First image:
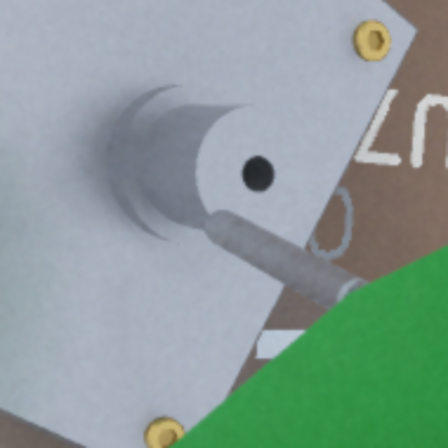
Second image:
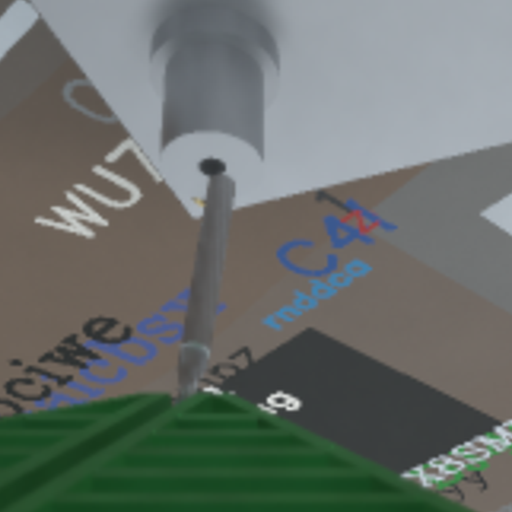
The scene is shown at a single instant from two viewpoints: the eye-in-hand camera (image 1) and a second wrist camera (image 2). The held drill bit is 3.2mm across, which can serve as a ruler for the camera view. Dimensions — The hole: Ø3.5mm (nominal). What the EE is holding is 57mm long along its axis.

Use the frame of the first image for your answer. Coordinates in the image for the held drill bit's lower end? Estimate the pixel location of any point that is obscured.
[220, 226]
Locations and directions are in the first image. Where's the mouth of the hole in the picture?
[258, 174]
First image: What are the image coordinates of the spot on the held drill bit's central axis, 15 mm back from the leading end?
[294, 266]
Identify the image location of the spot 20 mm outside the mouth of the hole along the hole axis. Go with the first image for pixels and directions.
[360, 186]
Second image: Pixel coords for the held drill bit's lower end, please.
[222, 182]
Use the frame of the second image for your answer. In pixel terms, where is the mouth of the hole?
[212, 167]
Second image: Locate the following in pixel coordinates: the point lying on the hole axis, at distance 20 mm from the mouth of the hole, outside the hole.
[208, 296]
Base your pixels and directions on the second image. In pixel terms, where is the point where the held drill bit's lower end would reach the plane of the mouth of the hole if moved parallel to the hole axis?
[224, 115]
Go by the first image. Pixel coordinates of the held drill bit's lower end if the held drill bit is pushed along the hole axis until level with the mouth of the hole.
[175, 217]
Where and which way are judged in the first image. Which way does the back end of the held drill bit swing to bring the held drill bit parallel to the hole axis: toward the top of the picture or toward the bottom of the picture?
Up
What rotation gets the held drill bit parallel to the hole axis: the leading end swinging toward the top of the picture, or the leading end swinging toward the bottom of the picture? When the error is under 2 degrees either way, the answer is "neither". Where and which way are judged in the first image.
Down
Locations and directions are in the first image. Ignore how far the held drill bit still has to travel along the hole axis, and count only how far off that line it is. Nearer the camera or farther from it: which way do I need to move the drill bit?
Farther from it.
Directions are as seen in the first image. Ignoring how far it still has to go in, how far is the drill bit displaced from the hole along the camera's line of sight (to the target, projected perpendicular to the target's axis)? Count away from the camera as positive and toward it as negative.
-8 mm
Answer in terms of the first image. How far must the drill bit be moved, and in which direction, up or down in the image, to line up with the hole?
5 mm up
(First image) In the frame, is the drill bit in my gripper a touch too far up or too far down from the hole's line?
down
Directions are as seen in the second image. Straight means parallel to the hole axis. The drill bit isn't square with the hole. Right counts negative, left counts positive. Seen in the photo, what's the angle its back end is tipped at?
5°
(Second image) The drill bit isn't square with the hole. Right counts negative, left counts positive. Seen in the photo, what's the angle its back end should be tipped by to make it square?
-5°
